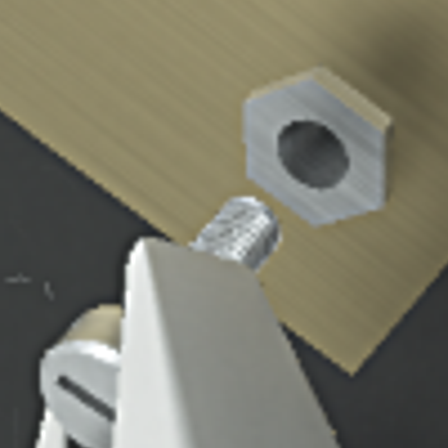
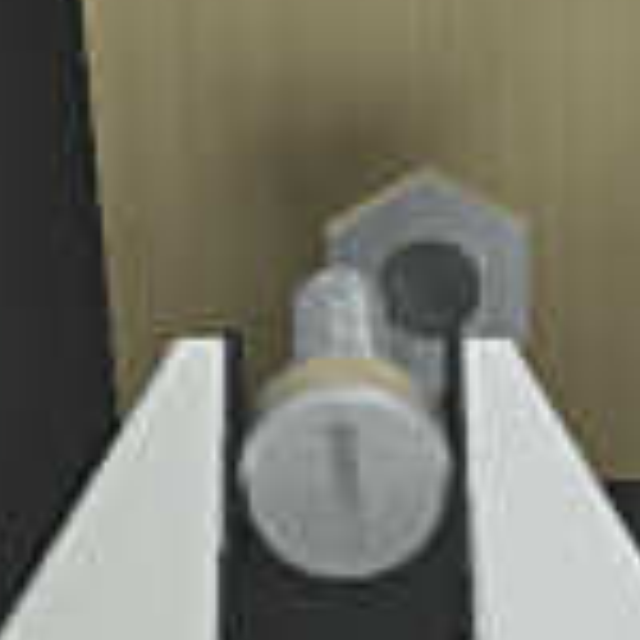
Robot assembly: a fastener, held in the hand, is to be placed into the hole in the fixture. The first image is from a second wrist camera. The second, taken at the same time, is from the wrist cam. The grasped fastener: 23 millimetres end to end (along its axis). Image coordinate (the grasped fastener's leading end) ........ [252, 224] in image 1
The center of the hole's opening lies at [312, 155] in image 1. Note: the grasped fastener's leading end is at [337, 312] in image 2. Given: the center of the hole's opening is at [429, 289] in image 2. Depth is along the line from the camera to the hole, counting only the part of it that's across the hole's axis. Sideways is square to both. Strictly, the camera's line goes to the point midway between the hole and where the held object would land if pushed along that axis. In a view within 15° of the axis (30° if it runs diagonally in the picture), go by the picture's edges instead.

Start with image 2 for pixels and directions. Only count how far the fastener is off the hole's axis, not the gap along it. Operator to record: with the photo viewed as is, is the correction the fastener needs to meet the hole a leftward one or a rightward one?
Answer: Rightward

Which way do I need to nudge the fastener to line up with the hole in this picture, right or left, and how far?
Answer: Right, 5.0 mm

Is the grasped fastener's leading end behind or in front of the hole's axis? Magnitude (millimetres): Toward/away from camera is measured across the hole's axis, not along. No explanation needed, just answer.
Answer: in front, 0.6 mm

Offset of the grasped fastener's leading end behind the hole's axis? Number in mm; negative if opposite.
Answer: -0.6

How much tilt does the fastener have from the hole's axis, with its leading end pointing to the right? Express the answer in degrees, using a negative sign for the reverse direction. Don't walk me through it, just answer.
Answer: -1.1

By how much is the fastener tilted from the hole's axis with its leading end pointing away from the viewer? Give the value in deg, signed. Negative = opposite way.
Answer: 0.1
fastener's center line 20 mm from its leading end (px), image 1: [119, 384]
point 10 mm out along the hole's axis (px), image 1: [252, 228]
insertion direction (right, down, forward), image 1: [0.43, -0.60, 0.67]
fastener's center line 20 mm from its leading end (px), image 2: [345, 467]
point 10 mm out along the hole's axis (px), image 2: [435, 356]
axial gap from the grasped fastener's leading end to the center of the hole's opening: 4.4 mm
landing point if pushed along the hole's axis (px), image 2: [337, 283]
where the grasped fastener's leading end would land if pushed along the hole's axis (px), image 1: [278, 193]

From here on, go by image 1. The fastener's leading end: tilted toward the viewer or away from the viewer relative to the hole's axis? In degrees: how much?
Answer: away, 1.1 degrees
